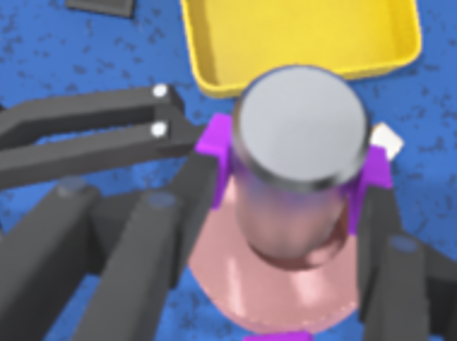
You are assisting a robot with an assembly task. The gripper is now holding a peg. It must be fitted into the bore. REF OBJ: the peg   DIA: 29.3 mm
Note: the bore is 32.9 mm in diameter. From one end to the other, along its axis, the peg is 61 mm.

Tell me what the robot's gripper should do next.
Swing the peg's back end 3.9° left, pivoting on its leading end. Move the peg 3.3 mm right and 1.4 mm towards the camera. Then push it straight in.
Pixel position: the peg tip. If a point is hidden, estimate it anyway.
x=286, y=210
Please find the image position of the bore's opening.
x=297, y=216
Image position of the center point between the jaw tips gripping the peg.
x=296, y=157
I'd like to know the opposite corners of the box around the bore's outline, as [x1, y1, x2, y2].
[241, 164, 352, 272]
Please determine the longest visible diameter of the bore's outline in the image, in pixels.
111
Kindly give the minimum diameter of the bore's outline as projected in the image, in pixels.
106
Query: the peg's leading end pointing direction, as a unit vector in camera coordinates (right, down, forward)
[-0.13, 0.41, 0.90]
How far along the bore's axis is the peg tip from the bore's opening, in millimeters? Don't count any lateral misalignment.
1.3 mm
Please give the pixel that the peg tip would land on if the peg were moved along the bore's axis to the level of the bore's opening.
x=286, y=211
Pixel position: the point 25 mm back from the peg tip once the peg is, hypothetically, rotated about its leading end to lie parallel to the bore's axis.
x=285, y=181
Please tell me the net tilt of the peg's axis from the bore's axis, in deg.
3.9
